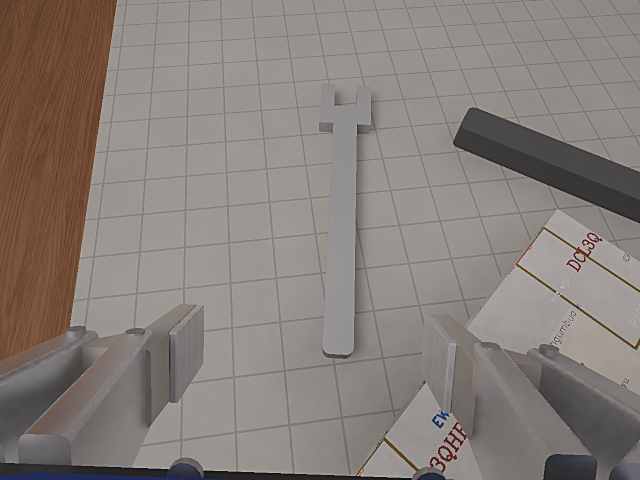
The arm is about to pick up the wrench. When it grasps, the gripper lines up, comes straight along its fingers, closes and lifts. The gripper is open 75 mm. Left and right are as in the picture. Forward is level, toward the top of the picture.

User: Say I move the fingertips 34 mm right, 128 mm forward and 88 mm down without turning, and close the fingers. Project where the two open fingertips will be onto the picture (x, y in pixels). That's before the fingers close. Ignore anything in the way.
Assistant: (307, 179) and (419, 184)

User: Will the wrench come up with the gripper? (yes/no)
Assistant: yes

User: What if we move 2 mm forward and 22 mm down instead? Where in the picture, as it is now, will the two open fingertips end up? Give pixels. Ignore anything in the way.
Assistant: (216, 344) and (408, 352)

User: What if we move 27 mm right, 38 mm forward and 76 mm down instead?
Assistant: (292, 302) and (429, 307)

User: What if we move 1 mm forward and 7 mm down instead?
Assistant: (208, 337) and (417, 345)

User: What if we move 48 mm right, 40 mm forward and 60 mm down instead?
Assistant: (334, 288) and (479, 294)

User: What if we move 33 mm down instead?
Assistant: (221, 355) and (403, 362)

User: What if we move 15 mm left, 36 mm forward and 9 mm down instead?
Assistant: (181, 251) and (368, 259)

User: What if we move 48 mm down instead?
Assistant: (228, 363) and (396, 369)
